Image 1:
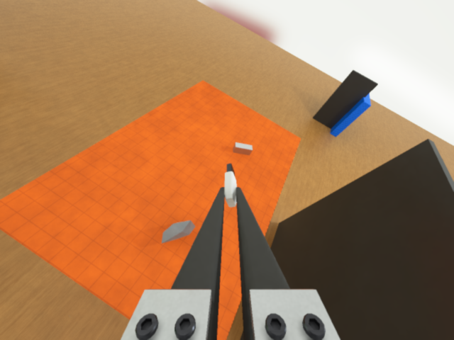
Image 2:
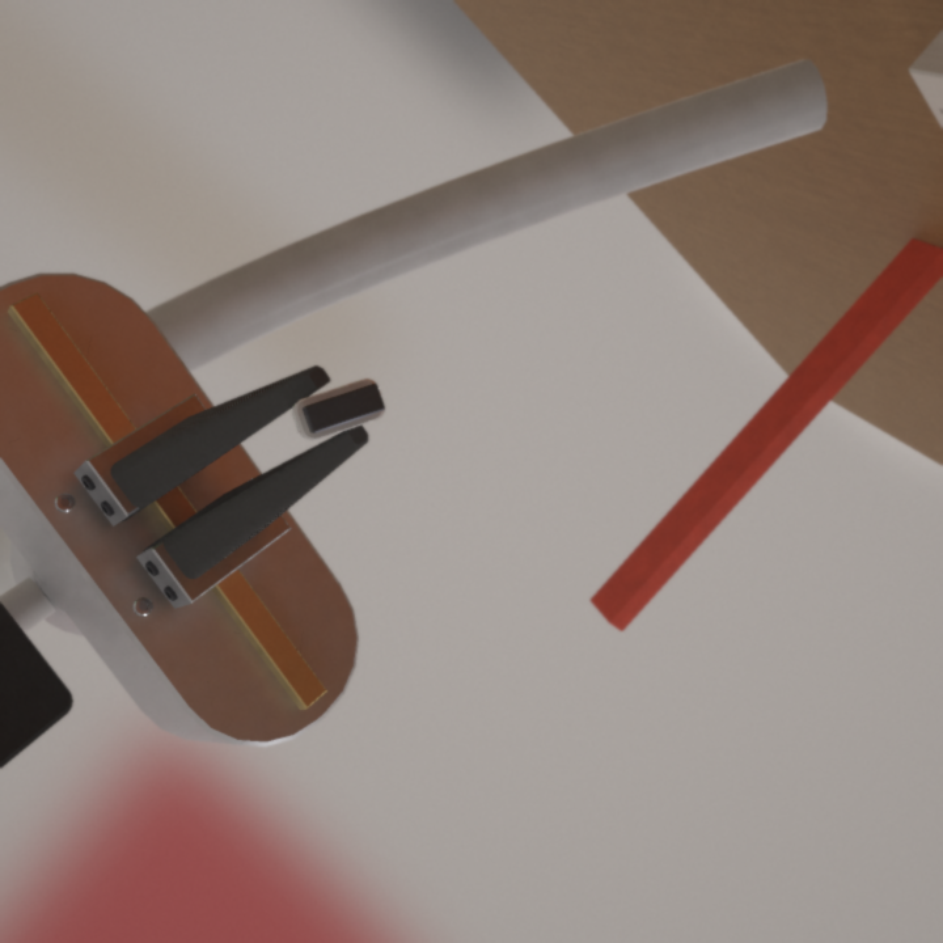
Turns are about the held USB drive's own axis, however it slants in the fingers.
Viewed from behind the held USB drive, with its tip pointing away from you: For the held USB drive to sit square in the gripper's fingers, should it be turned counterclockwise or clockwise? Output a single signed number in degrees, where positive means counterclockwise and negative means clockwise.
-16
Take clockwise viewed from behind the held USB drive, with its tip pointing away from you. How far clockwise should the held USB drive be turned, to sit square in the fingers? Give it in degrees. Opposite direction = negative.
16
